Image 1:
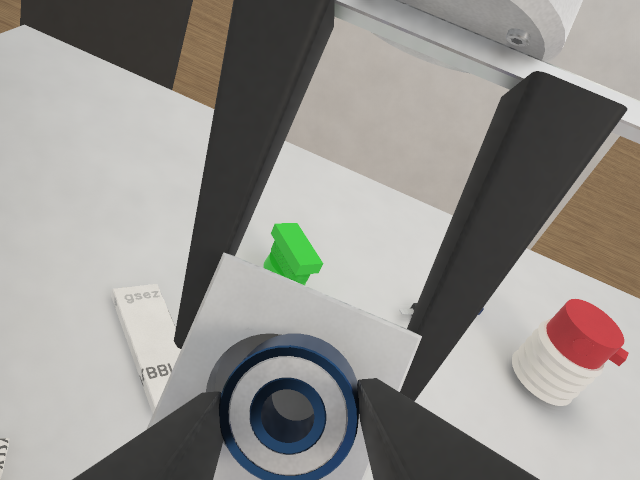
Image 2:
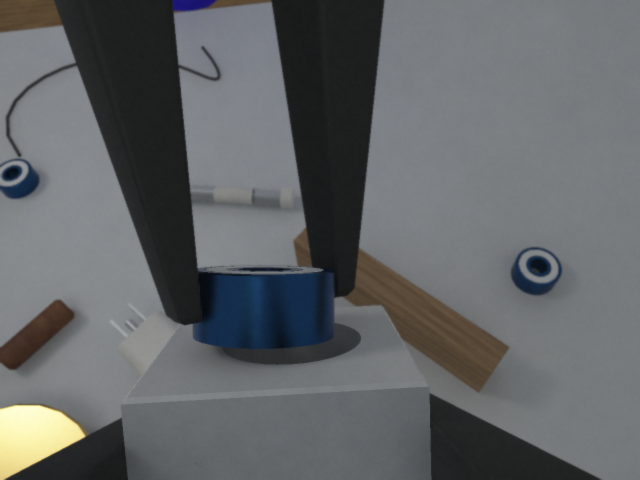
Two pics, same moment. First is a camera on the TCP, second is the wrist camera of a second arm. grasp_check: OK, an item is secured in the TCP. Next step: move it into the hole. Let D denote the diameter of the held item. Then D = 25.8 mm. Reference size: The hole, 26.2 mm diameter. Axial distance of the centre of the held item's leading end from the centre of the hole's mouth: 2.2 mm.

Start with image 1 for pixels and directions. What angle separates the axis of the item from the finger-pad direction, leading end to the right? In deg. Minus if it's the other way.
6
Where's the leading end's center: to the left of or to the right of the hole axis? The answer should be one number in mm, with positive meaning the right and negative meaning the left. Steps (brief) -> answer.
Leading end at (295, 396), hole at (268, 397)
Gap along the axis ≈ 2.2 mm
Pushed straight in, it lands at (296, 394)
Its miss has a component of 27.1 px to the right
Scale that way ≈ 4.84 px/mm
Offset = 27.1 / 4.84 = 5.6 mm
So: 5.6
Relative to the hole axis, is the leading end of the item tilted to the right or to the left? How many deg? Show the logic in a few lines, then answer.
Leading end at (295, 396)
10 mm back along its center line: (289, 412)
If it were straight, that would be at (294, 407)
The difference has a component of 5.6 px to the left
At about 5.41 px/mm, that's 5.6 / 5.41 = 1.0 mm
Its back end leans asin(1.0 / 10) = 6° that way, so its leading end points to the right
So: 6° right
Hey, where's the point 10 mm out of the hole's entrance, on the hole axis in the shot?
(265, 408)
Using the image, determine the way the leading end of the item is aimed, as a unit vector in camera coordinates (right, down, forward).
[0.08, -0.02, 1.00]
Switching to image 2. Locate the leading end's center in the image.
(264, 334)
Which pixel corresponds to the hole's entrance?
(291, 339)
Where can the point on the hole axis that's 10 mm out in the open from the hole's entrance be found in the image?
(289, 288)
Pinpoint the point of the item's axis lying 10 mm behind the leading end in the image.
(264, 280)
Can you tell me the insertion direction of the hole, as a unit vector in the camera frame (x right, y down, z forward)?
[0.05, 0.99, 0.14]
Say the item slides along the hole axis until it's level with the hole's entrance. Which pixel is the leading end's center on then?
(264, 345)
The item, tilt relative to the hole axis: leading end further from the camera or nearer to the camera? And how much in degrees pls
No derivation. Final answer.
7° nearer
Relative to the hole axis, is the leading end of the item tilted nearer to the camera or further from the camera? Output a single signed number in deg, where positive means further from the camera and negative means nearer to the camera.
-7
